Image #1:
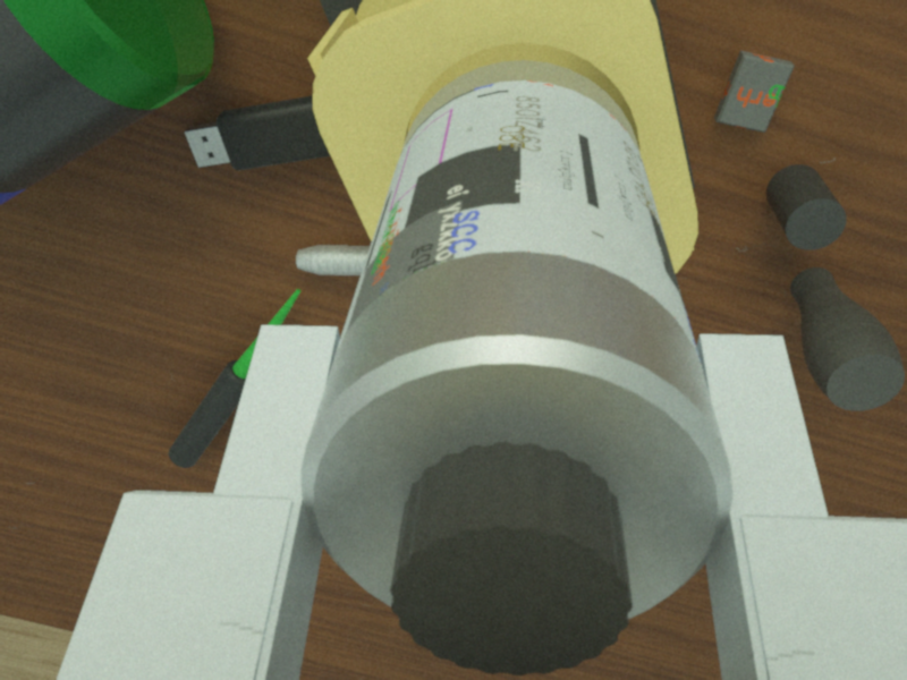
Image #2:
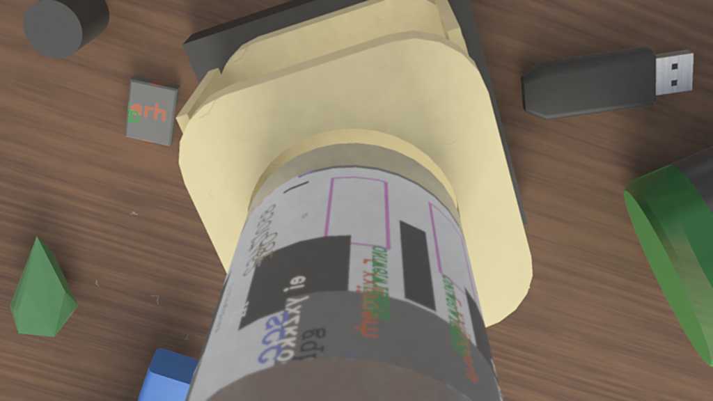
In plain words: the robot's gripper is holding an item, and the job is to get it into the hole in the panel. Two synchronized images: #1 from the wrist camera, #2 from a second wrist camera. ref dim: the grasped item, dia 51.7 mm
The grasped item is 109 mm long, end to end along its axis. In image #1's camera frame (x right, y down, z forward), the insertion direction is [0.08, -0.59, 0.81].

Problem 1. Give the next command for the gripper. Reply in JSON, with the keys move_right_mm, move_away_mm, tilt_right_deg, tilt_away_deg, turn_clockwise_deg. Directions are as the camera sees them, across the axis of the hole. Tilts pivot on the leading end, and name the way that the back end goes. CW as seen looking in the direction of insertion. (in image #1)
{"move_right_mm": 0.2, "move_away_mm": -0.4, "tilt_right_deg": 0, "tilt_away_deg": 0, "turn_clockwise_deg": 0}
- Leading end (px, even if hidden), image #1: (518, 177)
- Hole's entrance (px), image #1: (519, 163)
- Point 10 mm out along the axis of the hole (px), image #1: (519, 182)
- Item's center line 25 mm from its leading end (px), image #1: (517, 232)
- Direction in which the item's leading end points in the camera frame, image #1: [0.08, -0.59, 0.81]
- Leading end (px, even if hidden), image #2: (353, 240)
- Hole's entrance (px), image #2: (353, 229)
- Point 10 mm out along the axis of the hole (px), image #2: (352, 249)
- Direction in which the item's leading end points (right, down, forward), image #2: [0.02, -0.44, 0.90]
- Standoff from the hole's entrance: 6.6 mm
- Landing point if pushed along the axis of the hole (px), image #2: (354, 227)
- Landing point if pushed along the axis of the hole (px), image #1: (519, 165)
